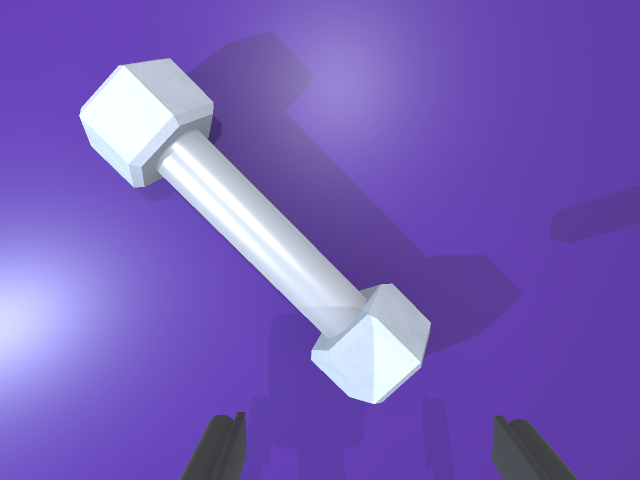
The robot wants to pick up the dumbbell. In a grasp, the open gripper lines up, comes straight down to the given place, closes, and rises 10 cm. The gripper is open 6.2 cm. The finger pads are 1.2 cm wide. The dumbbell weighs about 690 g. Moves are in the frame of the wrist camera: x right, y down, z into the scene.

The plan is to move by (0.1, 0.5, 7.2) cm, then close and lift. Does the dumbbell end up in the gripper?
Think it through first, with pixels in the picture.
Open fingertips: (279, 365) and (423, 367)
Their height above the table: 2.6 cm
Way in: clear.
The fingers overlap it by 1.6 cm from their tips.
They meet a corner or a slope.
That's too steep for friction to hold.
Answer: No.

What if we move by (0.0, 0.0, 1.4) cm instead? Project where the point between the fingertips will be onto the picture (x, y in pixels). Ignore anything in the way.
(362, 411)
